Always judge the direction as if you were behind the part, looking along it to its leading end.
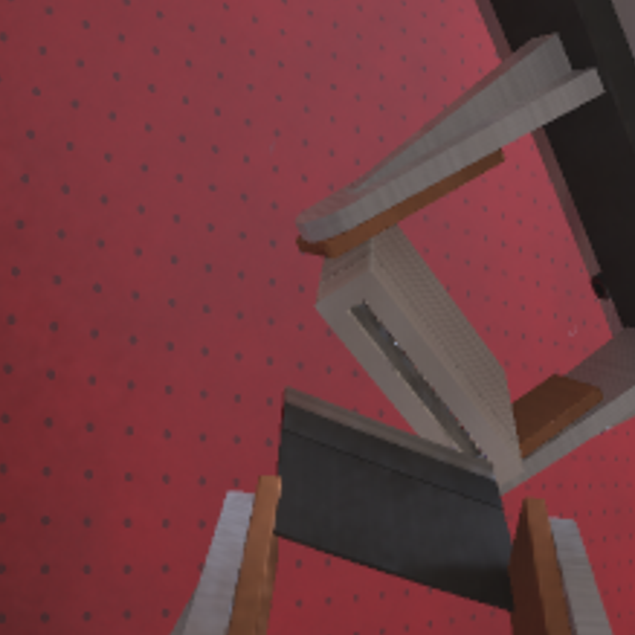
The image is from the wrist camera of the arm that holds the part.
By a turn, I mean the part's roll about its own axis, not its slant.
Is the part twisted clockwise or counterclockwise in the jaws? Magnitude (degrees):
Clockwise, 19 degrees

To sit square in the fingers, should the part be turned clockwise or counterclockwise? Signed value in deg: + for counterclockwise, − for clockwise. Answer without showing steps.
19
